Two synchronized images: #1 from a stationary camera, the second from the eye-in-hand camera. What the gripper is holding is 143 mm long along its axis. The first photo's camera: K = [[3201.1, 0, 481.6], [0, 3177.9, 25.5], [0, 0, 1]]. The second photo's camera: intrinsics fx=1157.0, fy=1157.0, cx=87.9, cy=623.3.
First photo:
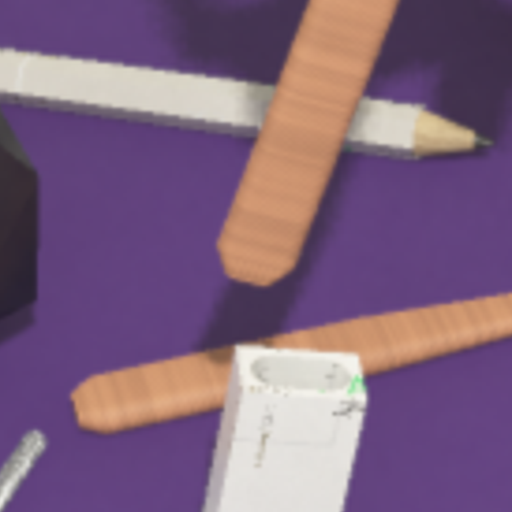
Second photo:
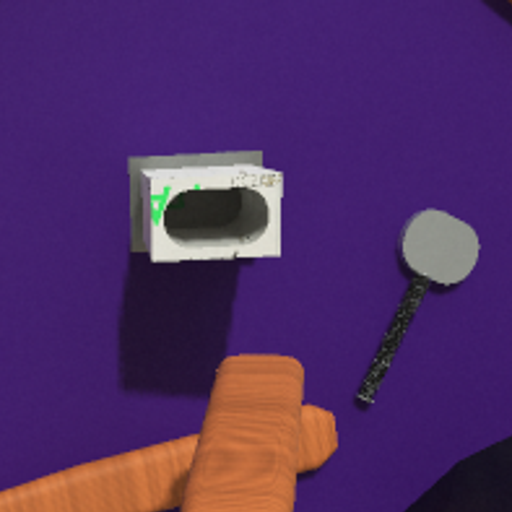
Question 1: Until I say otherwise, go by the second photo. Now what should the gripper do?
Swing the grasped spoon handle's back end 10° to the right and 7° toward the top of the picture, pivoting on its leading end. Shift the grasped spoon handle 8 mm to the left and 21 mm toward the top of the picture. Then guide it straight in.
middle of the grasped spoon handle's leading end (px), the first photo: [247, 277]
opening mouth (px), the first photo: [300, 372]
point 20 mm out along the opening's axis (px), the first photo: [323, 267]
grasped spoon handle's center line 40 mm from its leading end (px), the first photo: [332, 57]
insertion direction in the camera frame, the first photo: [-0.19, 0.85, 0.49]
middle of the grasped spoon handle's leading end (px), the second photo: [261, 365]
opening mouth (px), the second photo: [216, 217]
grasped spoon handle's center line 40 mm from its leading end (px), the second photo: [243, 466]
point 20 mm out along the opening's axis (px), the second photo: [230, 228]
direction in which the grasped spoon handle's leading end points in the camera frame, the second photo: [0.18, -0.50, 0.85]
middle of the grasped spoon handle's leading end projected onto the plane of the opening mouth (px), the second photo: [260, 363]
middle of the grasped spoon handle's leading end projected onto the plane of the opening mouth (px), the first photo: [245, 287]
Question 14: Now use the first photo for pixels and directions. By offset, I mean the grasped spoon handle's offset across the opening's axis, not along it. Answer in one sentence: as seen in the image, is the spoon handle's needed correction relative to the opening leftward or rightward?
Its needed correction is rightward.
